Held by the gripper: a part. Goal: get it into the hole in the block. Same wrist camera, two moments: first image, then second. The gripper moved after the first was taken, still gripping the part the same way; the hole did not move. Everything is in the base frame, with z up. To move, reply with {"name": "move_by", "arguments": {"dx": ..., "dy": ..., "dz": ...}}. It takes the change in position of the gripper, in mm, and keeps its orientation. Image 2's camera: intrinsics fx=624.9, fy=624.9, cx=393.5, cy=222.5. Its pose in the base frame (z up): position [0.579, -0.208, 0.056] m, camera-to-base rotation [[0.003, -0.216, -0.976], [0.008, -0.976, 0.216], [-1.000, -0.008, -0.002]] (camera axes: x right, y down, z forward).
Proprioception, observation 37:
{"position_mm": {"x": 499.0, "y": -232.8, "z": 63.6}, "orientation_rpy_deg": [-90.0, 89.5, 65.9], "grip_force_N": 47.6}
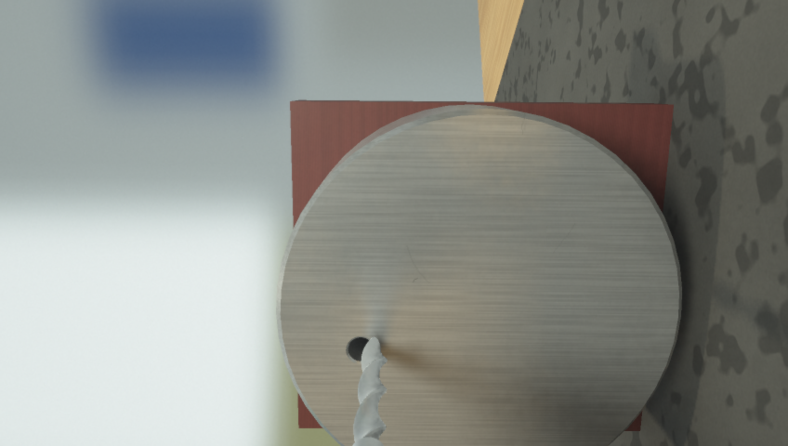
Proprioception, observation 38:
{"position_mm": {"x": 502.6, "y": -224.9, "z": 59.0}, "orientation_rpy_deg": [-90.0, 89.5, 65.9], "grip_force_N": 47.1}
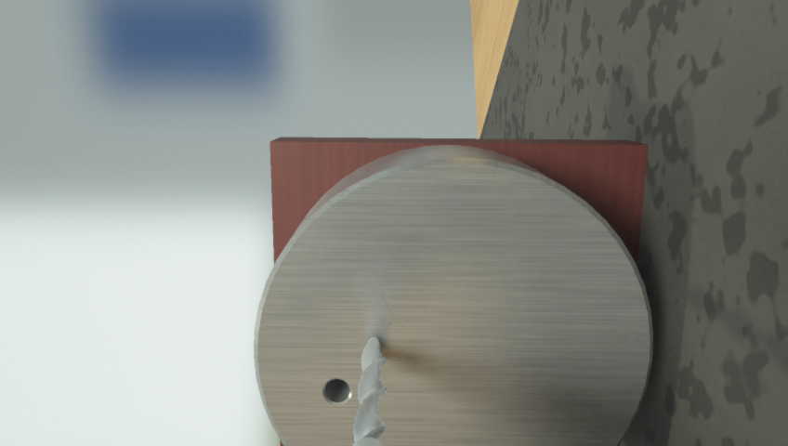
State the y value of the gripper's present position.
-224.9
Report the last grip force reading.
47.1 N
